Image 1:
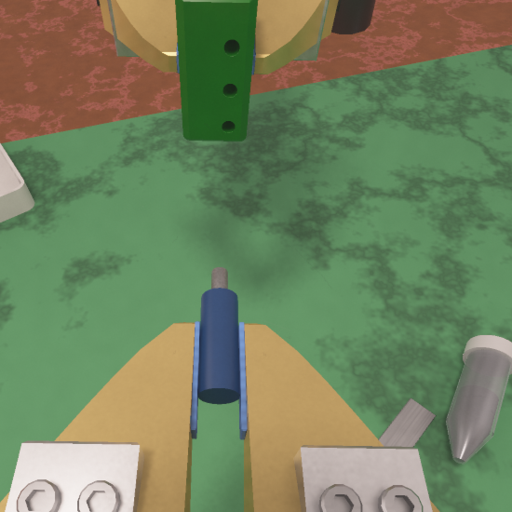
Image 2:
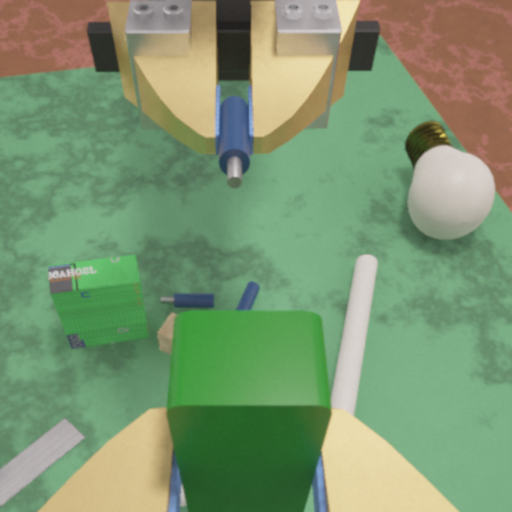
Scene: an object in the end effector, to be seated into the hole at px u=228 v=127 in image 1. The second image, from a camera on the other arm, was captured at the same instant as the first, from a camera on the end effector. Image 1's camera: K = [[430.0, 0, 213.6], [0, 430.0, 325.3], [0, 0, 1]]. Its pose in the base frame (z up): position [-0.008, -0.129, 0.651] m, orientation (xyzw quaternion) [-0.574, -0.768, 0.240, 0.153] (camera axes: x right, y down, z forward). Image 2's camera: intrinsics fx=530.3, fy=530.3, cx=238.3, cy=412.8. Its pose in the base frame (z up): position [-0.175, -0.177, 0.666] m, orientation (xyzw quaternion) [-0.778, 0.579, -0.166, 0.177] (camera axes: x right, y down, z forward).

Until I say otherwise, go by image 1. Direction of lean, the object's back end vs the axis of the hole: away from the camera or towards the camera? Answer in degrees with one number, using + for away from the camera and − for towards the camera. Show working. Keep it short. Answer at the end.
If it were straight, the object would be seen about 53° from end-on
It's seen about 51° from end-on
Its back end leans 53 - 51 = 2° towards the camera, so its tip points away from the camera
Final answer: -2
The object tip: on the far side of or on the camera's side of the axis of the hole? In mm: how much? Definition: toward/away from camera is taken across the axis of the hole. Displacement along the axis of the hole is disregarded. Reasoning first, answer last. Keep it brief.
Image 1: tip at [219, 272], hole at [228, 127]
Image 2: tip at [234, 182], hole at [223, 430]
Let g be the gap along the axis, d the offset away from image 1's camera, and s the offset to the right in image 1
s ≈ -1.8 mm
In image 1 it looks 29.5 mm out along the axis: 0.58 g + 0.81 d + 0.01 s = 29.5
In image 2 it looks 61.0 mm out along the axis: 0.87 g - 0.5 d - 0.01 s = 61.0
Solving: g = 64.5 mm, d = -9.7 mm
Final answer: Camera's side, 9.7 mm
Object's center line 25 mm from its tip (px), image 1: [219, 373]
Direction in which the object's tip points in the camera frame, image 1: [0.01, -0.85, 0.53]
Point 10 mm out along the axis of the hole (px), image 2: [224, 388]
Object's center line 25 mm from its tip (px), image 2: [234, 121]
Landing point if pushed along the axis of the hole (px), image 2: [233, 402]
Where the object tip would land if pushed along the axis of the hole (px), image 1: [222, 96]
